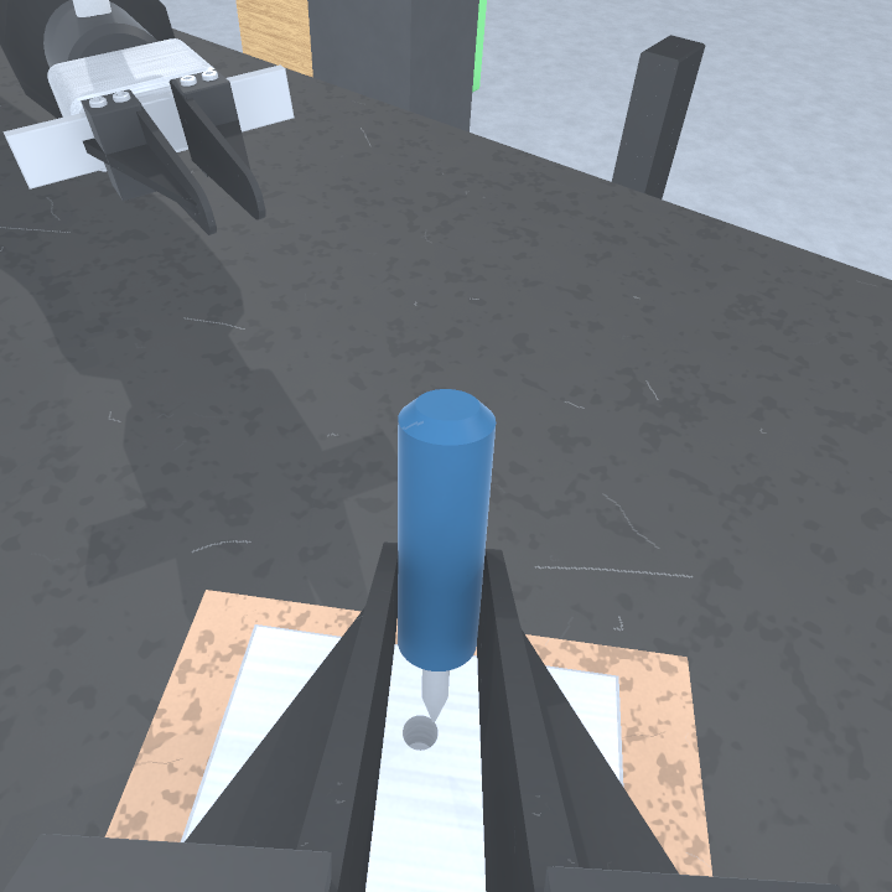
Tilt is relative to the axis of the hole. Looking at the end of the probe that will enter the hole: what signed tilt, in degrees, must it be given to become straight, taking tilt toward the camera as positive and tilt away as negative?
-14°
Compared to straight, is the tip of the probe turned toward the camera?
Yes
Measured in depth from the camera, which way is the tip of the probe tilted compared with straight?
Toward the camera
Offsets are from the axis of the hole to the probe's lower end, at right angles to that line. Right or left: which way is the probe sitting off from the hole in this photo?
right
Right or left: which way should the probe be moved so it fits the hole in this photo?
left
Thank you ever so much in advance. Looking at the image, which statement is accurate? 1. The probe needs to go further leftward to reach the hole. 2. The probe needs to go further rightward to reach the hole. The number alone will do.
1
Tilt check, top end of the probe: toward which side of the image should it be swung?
Right
